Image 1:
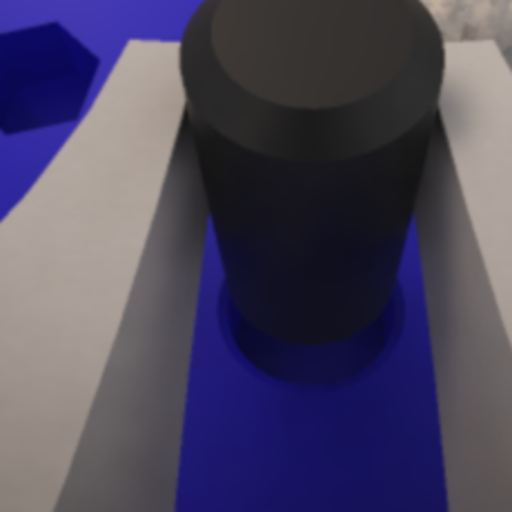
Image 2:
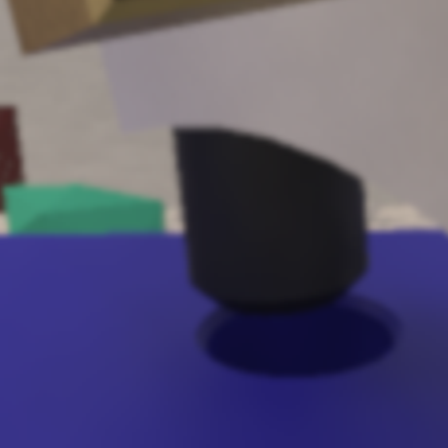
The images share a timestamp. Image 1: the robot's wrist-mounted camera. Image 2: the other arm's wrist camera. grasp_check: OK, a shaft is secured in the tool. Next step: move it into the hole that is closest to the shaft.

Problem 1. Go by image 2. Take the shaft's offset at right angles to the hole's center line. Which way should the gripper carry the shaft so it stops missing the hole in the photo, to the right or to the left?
It should carry it to the right.

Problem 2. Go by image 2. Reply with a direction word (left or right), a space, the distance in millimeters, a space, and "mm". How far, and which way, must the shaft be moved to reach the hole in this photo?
right 1.5 mm

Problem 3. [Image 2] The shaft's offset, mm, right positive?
-1.5 mm

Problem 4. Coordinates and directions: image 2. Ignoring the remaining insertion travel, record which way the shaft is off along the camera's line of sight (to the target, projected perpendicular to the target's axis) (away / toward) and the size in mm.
Away, 2.0 mm

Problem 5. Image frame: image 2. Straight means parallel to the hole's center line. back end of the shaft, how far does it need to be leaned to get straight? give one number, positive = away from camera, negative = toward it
-4.0°

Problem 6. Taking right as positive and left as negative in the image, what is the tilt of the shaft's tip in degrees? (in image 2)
2.6°
